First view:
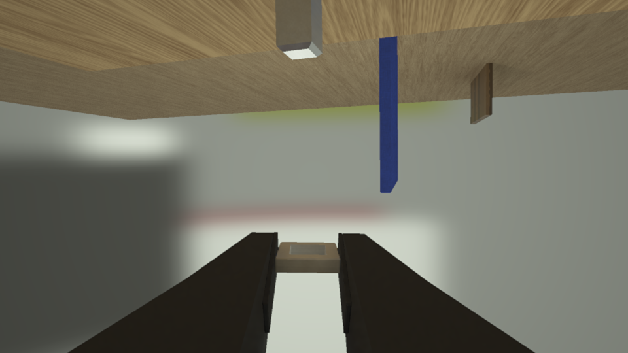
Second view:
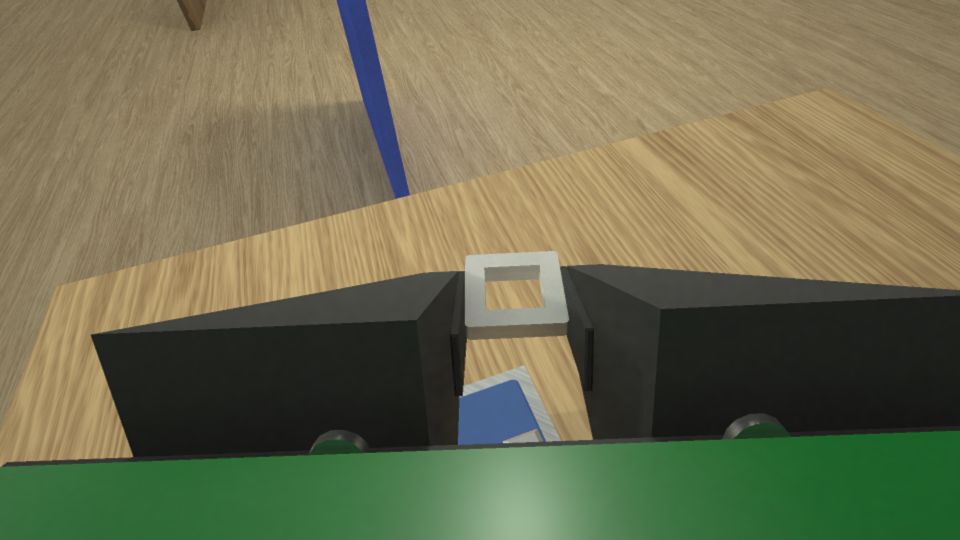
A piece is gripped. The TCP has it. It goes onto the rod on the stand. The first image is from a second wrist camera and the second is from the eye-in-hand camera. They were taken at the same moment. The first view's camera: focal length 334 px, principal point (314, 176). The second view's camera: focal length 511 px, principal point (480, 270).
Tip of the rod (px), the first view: (300, 54)
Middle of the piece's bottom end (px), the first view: (307, 249)
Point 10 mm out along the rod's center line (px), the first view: (300, 89)
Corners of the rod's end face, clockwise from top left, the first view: (282, 51), (308, 48), (316, 56), (292, 59)
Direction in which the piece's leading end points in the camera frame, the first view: [0.02, -1.00, -0.05]
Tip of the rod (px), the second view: (527, 449)
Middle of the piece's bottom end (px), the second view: (513, 300)
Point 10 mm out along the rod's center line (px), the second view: (526, 431)
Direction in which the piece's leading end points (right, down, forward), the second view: [0.05, 0.70, 0.71]
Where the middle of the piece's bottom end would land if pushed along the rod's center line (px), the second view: (521, 437)
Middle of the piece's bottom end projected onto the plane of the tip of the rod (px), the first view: (304, 58)
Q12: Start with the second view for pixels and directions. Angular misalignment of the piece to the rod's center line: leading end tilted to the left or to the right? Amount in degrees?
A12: Left, 2°
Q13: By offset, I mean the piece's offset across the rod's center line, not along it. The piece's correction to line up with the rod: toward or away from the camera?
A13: Toward
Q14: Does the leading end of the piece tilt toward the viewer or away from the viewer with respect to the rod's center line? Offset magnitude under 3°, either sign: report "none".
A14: none
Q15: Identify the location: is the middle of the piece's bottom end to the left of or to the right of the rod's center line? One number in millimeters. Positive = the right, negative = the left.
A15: -1.4
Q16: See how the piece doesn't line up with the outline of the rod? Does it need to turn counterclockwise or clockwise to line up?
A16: counterclockwise
